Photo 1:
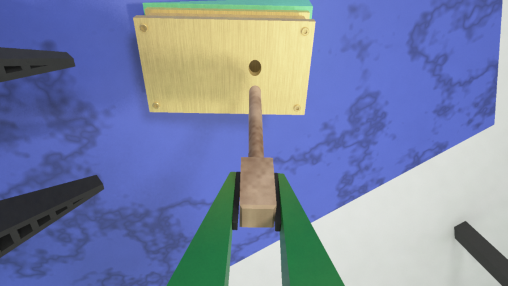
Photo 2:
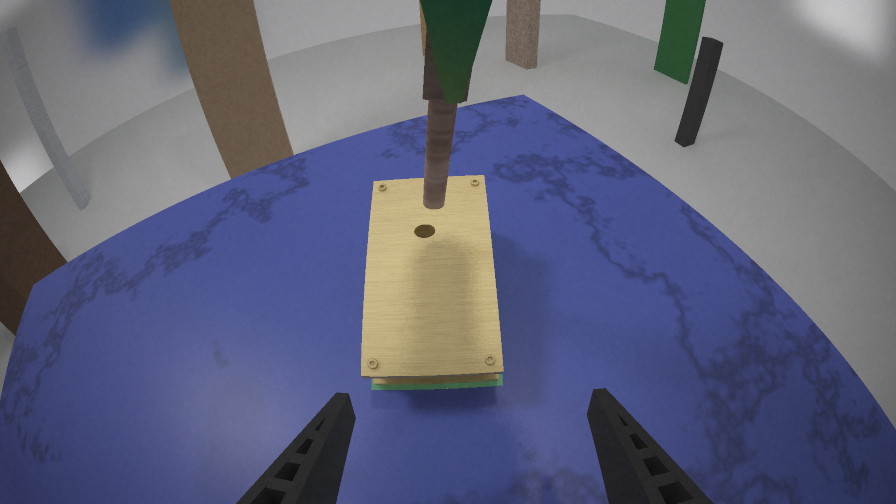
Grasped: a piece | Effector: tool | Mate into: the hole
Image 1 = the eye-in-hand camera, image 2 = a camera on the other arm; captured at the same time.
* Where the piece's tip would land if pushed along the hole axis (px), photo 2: [436, 230]
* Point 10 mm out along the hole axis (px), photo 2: [422, 220]
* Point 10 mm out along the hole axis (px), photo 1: [254, 74]
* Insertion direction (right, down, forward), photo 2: [0.01, 0.46, 0.89]
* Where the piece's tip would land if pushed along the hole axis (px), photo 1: [254, 77]
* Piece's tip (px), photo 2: [433, 203]
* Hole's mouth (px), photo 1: [254, 68]
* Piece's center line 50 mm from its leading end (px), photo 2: [441, 116]
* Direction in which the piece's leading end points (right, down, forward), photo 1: [-0.01, -0.65, 0.76]
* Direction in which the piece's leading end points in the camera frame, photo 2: [-0.11, 0.48, 0.87]
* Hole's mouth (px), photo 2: [424, 231]
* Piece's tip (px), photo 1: [254, 92]

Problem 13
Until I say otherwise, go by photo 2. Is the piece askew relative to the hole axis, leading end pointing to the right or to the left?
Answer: Left

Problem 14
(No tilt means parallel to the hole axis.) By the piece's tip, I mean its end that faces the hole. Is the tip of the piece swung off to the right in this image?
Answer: No.
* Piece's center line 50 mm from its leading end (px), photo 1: [256, 150]

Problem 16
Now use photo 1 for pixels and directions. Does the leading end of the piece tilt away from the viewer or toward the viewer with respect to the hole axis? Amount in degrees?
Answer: Toward, 7.0°

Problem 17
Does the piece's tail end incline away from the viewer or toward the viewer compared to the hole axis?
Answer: Away

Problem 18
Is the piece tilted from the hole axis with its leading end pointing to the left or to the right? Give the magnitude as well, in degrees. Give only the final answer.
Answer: Left, 0.5°

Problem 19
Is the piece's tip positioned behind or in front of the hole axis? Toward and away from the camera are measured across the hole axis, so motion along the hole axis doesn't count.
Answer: Behind

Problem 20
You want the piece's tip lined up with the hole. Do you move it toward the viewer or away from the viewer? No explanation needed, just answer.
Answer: Toward
